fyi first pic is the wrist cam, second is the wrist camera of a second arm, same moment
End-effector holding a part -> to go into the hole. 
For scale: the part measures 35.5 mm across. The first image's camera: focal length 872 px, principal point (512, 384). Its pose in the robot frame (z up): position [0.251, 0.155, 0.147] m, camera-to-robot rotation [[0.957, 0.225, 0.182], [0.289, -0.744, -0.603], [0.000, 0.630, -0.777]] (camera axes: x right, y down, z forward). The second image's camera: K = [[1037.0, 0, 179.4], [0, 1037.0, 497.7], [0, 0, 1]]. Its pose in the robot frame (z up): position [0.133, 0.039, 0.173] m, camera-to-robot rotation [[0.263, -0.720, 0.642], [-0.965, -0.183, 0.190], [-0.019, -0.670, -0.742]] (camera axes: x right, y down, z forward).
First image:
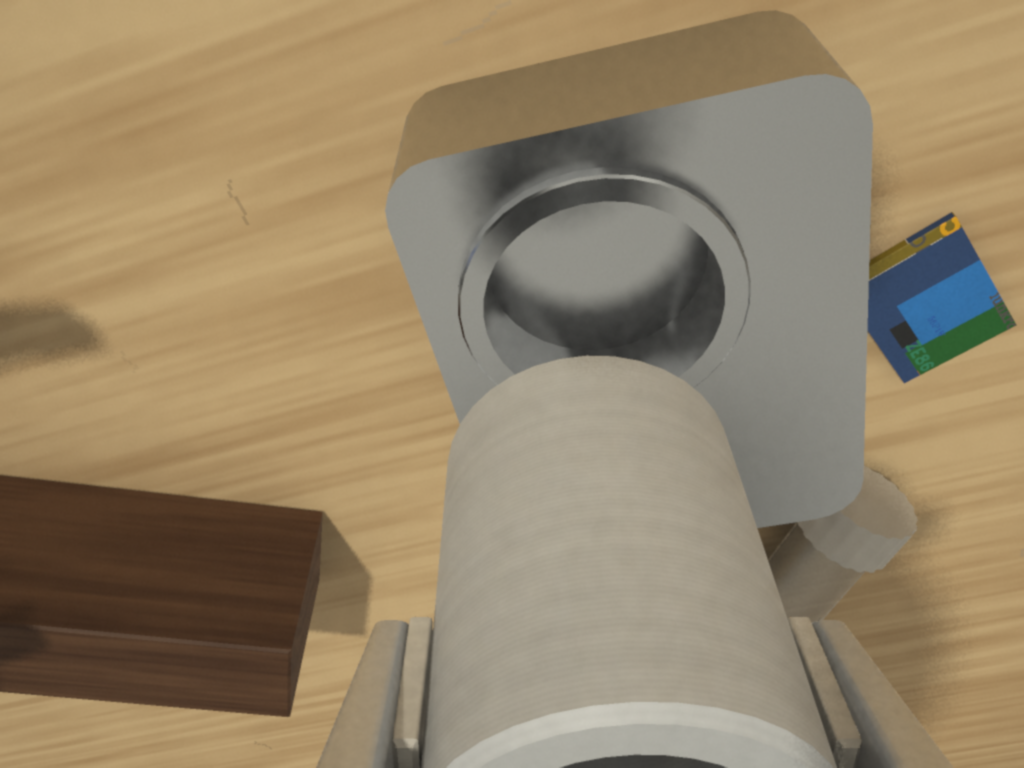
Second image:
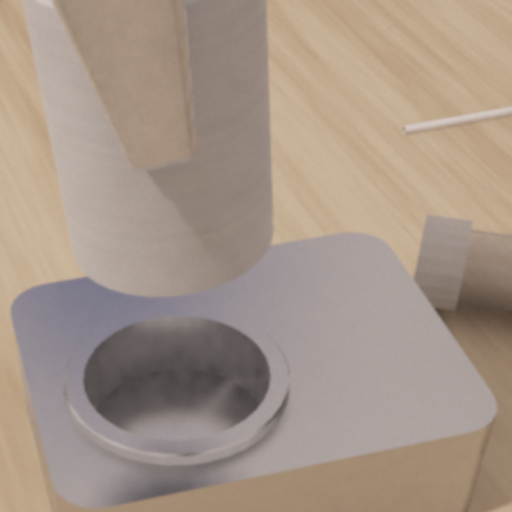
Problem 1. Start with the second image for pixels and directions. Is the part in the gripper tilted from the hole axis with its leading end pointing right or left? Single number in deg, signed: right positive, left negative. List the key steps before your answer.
Leading end at (172, 234)
10 mm back along its center line: (166, 183)
If it were straight, that would be at (170, 183)
The difference has a component of 4.4 px left
At about 5.95 px/mm, that's 4.4 / 5.95 = 0.7 mm
Its rear end leans asin(0.7 / 10) = 4° that way, so its leading end points right
Final answer: 4
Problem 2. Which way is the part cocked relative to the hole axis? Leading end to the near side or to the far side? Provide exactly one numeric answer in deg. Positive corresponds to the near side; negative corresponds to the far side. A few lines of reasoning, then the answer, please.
Leading end at (172, 234)
10 mm back along its center line: (166, 183)
If it were straight, that would be at (170, 183)
The difference has a component of 0.1 px to the far side
At about 3.21 px/mm, that's 0.1 / 3.21 = 0.0 mm
Its rear end leans asin(0.0 / 10) = 0° that way
Final answer: 0
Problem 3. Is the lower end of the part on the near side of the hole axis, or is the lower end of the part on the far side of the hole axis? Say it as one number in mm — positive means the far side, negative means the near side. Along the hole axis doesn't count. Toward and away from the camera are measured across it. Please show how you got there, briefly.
The second image: leading end at (172, 234), hole at (176, 374)
The first image: leading end at (587, 473), hole at (603, 310)
Let g be the gap along the axis, d the offset away from the second image's camera, and s the offset to the right in the second image
s ≈ -0.1 mm
In the second image it looks 24.3 mm out along the axis: 0.75 g + 0.66 d = 24.3
In the first image it looks -4.9 mm across the axis (right is positive): 0.98 d - 0.19 s = -4.9
Solving: g = 36.8 mm, d = -5.0 mm
Final answer: -5.0
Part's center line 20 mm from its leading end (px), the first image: (601, 594)
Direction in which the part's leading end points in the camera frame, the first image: [0.00, -0.57, 0.82]
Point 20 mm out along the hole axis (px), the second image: (174, 294)
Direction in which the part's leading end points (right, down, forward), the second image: [0.09, 0.67, 0.74]
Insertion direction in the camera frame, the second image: [0.02, 0.67, 0.74]
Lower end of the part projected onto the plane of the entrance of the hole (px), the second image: (176, 390)
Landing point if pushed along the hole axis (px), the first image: (572, 310)
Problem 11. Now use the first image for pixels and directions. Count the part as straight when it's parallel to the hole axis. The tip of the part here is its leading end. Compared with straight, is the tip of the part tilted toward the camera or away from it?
The tip is tilted 4° away from the camera.
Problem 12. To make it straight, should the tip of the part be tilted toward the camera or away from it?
The tip should be tilted 4° toward the camera.
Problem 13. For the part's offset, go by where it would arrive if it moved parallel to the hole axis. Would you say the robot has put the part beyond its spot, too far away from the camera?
No
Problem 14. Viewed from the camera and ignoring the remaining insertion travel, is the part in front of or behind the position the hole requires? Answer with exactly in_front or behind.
in_front
